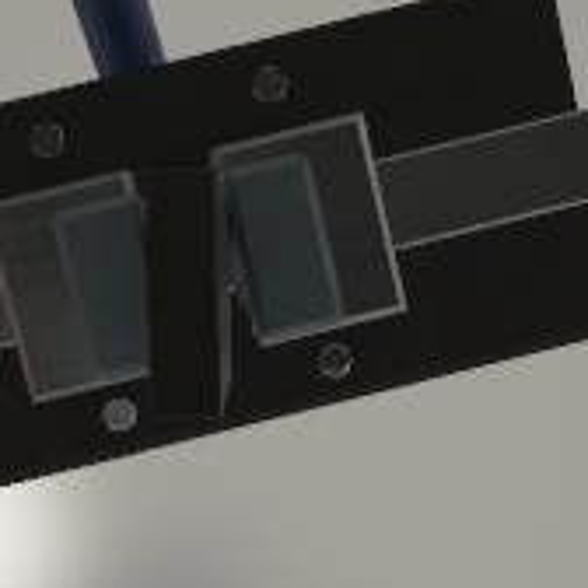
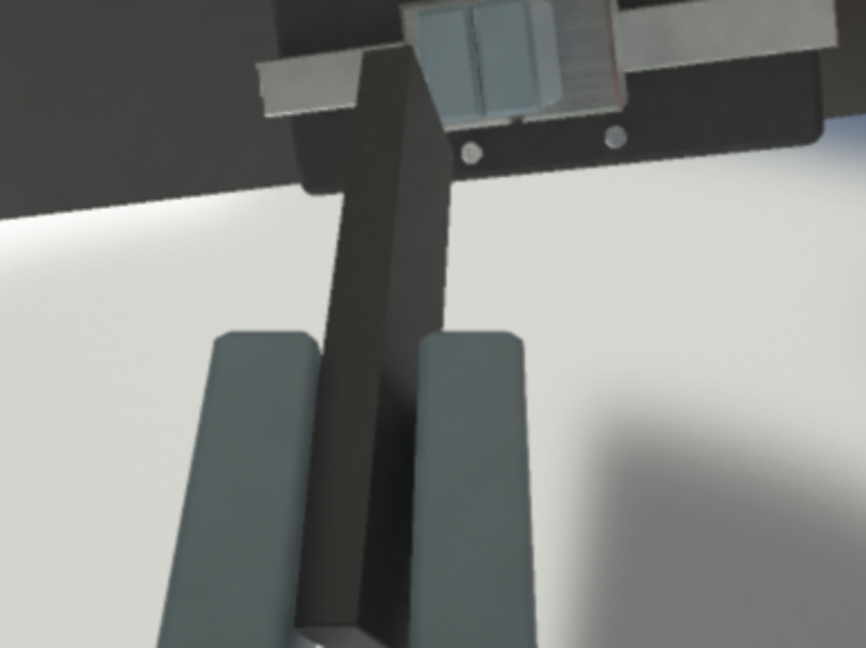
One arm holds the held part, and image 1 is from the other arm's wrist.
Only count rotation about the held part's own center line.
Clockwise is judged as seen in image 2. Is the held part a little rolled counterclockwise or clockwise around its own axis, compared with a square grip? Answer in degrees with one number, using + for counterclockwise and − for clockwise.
13

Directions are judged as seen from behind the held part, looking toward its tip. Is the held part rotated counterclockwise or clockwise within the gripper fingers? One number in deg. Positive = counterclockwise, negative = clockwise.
13
